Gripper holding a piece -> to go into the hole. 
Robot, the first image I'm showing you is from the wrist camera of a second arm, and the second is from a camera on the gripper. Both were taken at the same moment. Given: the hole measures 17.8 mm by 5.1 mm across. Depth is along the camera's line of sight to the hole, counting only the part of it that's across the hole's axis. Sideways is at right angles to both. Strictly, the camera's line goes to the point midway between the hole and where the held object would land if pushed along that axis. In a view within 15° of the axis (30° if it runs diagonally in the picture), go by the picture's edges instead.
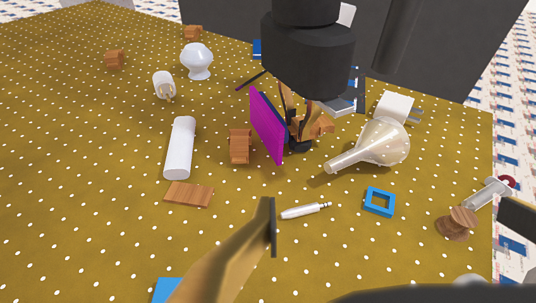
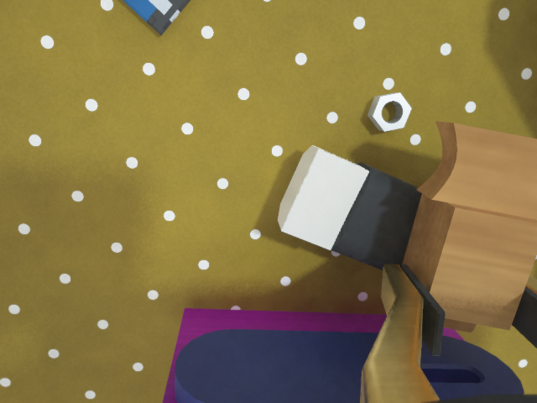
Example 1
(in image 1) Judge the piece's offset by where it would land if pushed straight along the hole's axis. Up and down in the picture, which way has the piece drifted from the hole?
Down
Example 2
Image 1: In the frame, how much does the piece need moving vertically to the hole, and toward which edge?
7 mm, toward the top edge
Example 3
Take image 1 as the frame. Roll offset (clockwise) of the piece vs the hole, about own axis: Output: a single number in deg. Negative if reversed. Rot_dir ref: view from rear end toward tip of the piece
7
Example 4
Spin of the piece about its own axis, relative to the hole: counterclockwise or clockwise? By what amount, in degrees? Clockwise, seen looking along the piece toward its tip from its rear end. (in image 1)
clockwise, 7°
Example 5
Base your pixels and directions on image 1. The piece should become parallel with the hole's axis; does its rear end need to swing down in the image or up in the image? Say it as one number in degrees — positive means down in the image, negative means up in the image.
-4
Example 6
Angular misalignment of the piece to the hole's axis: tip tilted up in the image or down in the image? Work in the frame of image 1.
up
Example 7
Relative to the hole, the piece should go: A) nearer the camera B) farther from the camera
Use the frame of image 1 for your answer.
A
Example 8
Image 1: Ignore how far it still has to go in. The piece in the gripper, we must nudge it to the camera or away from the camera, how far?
To the camera, 4 mm.
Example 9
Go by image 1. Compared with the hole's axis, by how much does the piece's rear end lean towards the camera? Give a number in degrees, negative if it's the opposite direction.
4
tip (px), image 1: [288, 130]
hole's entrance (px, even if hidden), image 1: [281, 126]
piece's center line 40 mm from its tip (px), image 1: [322, 124]
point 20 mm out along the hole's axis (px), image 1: [298, 121]
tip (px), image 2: [441, 324]
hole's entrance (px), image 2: [444, 372]
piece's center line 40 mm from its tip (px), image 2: [490, 169]
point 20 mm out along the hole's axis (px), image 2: [460, 296]
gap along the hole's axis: 8 mm
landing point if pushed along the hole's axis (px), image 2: [435, 353]
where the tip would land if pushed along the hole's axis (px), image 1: [281, 132]
